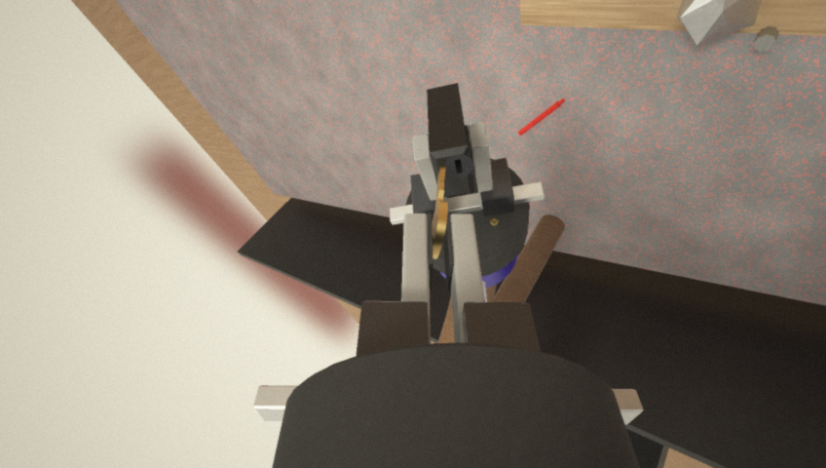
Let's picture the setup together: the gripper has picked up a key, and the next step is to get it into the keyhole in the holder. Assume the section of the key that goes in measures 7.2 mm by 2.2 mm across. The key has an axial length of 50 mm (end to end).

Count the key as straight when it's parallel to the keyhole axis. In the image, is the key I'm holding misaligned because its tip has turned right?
Yes

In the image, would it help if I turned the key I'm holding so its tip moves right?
No

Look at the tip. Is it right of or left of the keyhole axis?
Left

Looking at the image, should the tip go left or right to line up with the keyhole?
Right

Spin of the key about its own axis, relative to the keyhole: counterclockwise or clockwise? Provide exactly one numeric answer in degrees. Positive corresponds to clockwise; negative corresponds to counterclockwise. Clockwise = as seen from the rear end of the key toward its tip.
22

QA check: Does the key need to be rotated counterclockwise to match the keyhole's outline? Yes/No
Yes

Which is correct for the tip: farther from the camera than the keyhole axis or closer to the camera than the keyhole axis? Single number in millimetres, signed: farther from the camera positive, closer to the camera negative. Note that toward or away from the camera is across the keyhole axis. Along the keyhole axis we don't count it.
-1.4

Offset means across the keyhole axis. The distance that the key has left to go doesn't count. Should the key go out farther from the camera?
Yes

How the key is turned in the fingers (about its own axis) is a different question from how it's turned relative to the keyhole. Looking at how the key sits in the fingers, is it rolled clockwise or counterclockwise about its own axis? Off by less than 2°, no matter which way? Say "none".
Clockwise

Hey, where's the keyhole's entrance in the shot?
(458, 166)

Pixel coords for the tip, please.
(442, 166)

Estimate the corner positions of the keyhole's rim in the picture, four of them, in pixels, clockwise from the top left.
(454, 160), (460, 159), (463, 172), (456, 173)

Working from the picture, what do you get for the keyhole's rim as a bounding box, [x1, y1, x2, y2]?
[454, 159, 463, 173]

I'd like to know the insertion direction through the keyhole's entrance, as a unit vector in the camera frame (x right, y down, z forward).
[0.01, -0.73, 0.69]

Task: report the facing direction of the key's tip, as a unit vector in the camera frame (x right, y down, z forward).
[0.10, -0.73, 0.67]

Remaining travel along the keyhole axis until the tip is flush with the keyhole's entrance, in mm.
0.7 mm

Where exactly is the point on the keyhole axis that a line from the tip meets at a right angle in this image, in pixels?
(458, 167)

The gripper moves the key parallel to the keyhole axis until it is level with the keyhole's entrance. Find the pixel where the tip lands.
(442, 165)
